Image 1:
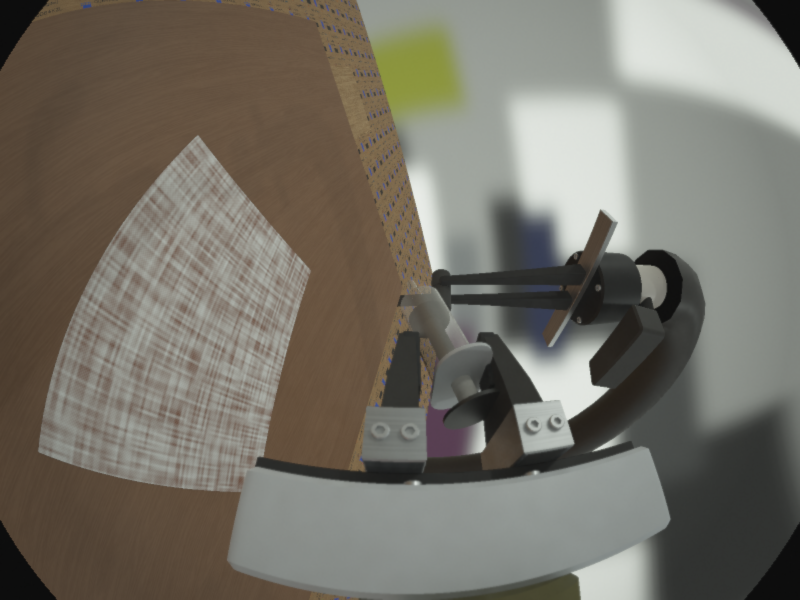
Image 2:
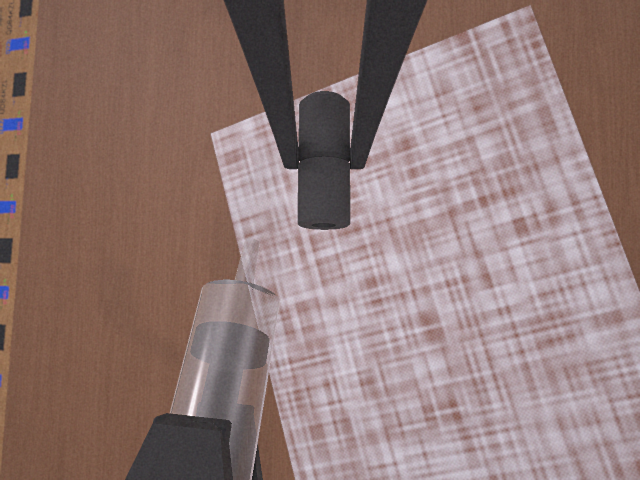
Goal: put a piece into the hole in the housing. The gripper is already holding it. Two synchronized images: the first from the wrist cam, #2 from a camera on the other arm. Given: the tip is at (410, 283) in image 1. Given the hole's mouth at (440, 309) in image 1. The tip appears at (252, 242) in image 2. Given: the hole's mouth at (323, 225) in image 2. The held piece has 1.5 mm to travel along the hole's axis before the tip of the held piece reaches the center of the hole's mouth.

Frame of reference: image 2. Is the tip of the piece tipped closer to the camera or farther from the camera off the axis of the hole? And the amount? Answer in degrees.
Farther, 22°
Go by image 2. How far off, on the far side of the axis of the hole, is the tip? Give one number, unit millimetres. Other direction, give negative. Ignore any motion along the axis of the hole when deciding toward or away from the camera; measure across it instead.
21
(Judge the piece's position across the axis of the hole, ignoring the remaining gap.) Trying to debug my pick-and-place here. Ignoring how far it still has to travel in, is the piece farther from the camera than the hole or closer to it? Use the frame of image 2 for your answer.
Farther
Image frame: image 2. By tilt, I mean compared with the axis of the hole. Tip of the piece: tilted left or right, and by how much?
Right by 7°
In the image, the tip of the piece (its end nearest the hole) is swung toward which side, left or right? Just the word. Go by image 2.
right
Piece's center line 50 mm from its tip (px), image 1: (443, 347)
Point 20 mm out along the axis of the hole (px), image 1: (439, 334)
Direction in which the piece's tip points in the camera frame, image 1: [-0.27, -0.60, 0.75]
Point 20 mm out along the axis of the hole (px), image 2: (323, 305)
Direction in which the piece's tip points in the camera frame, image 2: [0.10, -0.85, 0.52]
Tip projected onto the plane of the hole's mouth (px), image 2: (252, 237)
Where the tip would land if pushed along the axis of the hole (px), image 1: (410, 281)
